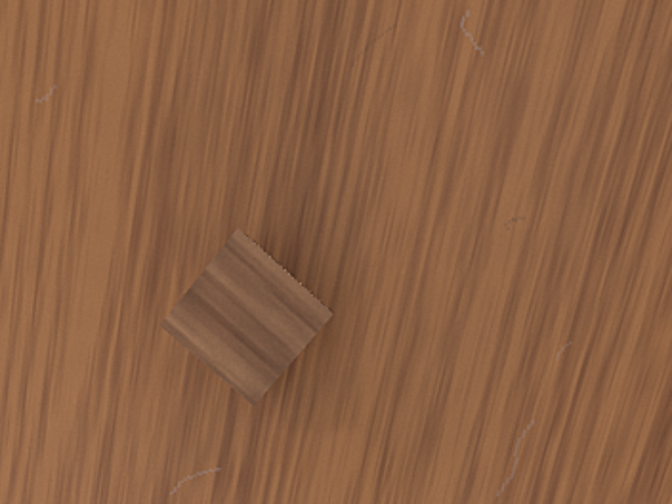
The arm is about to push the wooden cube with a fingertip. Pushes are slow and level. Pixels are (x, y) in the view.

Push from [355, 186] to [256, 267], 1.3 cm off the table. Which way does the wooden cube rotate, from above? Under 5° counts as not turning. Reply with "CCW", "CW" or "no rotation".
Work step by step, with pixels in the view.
In the view, it goes mostly left.
The center of mass is at [253, 318].
The push's line passes above the center of mass.
Pushing left, above the center of mass, turns it counterclockwise.
Answer: CCW
